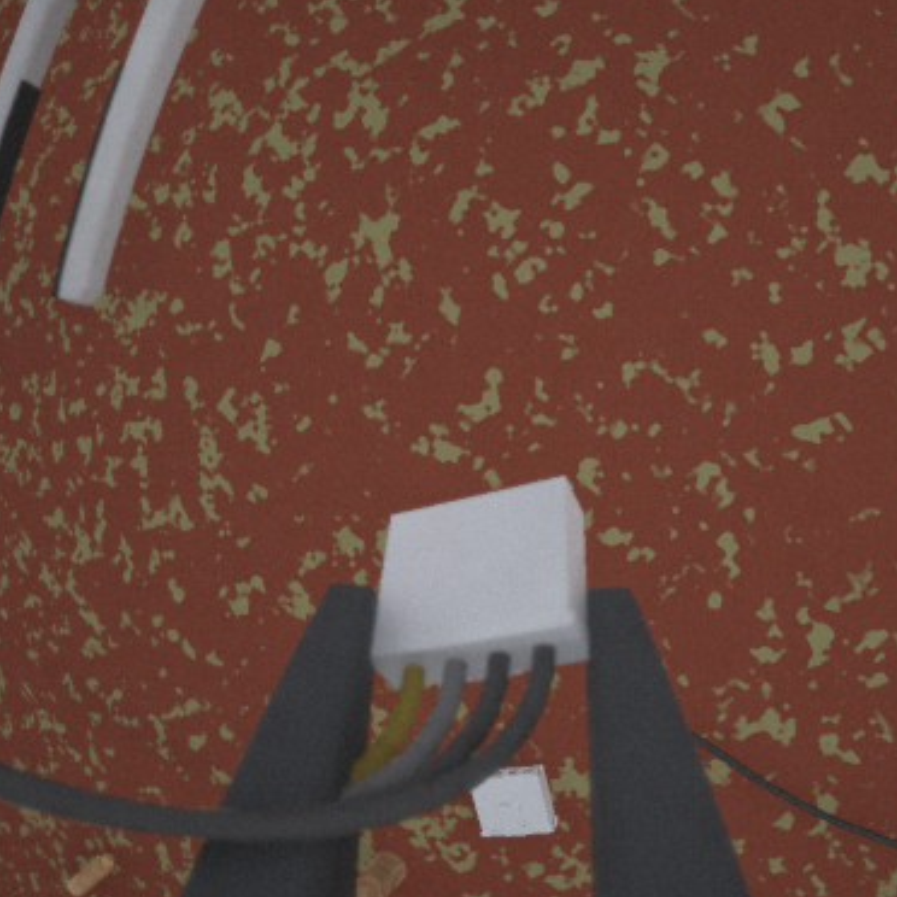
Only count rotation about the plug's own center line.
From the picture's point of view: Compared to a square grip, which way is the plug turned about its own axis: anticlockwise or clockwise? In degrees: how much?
20 degrees anticlockwise
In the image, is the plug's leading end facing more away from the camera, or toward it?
away
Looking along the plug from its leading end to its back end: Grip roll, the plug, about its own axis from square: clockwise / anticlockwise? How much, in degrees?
20 degrees clockwise
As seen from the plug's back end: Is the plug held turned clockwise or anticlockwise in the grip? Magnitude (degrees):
20 degrees anticlockwise
